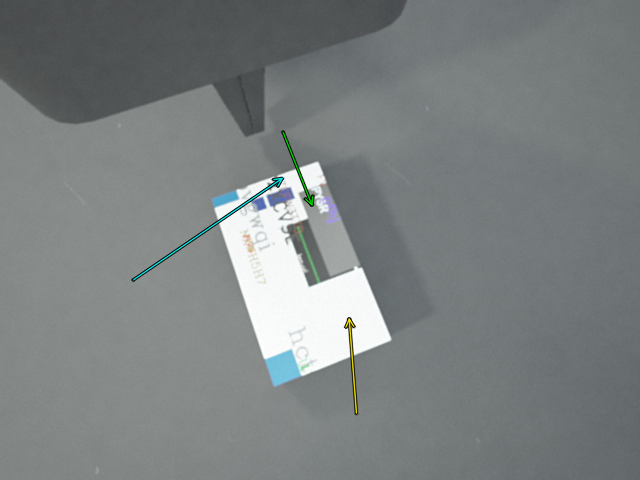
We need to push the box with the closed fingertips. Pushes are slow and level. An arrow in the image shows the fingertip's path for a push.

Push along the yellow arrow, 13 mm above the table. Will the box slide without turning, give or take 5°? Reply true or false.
false
